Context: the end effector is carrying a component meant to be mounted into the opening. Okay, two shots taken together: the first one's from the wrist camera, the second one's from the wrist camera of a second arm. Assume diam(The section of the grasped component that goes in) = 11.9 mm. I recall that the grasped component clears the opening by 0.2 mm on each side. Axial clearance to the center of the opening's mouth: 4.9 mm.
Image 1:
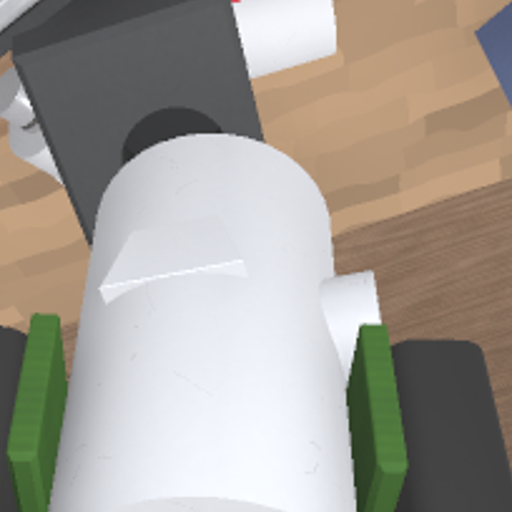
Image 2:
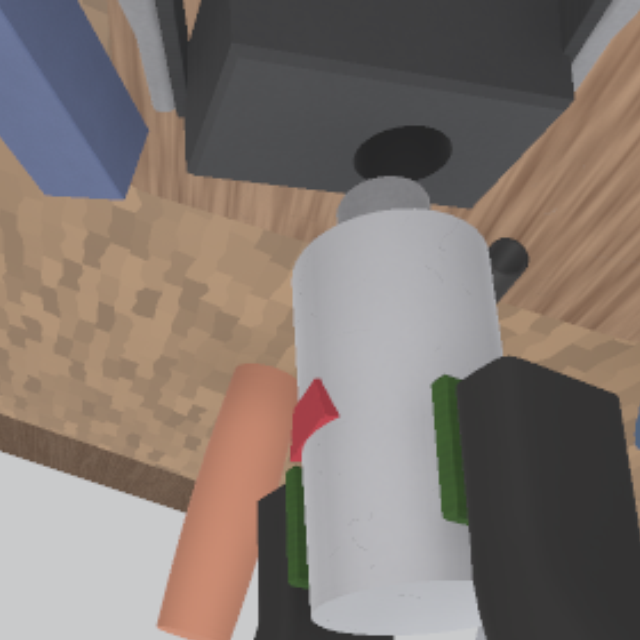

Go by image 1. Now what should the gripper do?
Tilt the component's rear end 8 degrees to the right and 4 degrees toward the viewer, pivoting on its tip. Move the component 4 mm to the left and 1 mm toward the viewer. Then guide it straight in.
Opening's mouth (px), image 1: (175, 159)
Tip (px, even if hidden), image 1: (214, 182)
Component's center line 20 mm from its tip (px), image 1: (210, 303)
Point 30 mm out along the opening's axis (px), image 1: (202, 319)
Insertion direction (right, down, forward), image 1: [-0.10, -0.70, 0.71]
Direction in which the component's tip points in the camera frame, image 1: [0.03, -0.76, 0.65]
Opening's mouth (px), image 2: (402, 156)
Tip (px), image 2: (382, 207)
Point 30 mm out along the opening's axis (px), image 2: (420, 386)
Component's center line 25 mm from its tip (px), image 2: (399, 382)
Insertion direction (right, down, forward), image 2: [-0.05, -0.99, 0.16]
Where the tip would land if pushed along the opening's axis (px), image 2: (380, 172)
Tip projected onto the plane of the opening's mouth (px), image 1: (210, 160)

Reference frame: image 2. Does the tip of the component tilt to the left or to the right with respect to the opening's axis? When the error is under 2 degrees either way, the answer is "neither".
neither

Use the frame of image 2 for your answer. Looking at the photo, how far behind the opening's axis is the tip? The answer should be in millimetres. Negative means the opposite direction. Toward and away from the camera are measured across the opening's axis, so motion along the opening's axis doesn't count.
3
